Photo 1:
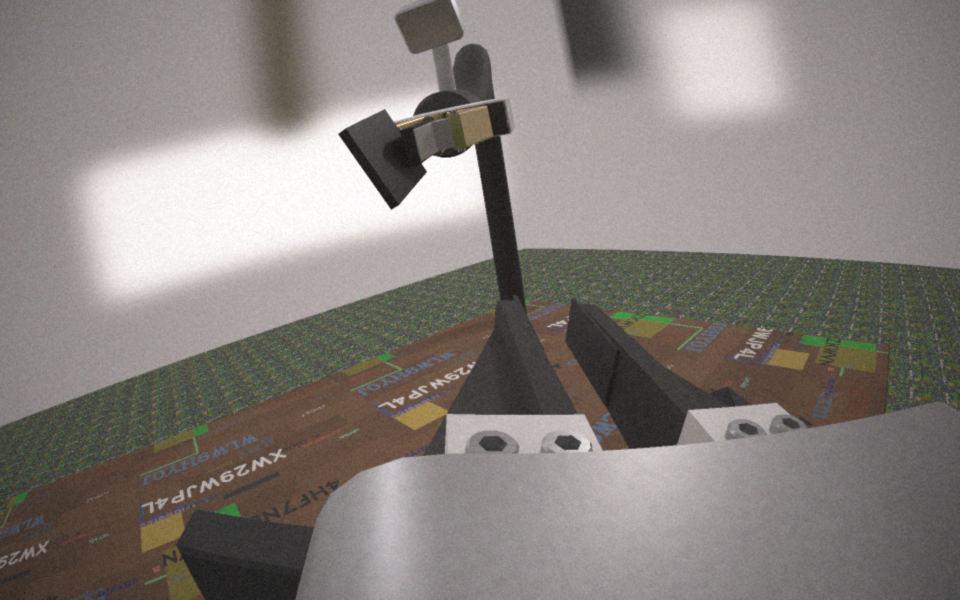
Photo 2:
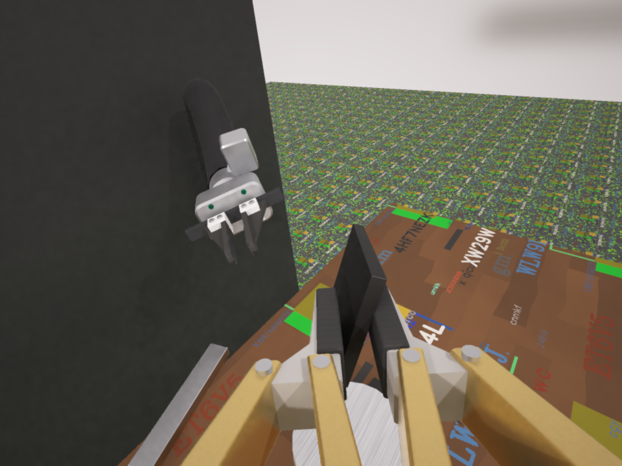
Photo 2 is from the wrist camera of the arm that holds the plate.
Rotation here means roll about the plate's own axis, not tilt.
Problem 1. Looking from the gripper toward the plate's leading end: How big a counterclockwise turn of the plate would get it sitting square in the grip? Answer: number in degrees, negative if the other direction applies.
+20
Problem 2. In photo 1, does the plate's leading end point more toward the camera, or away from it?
toward
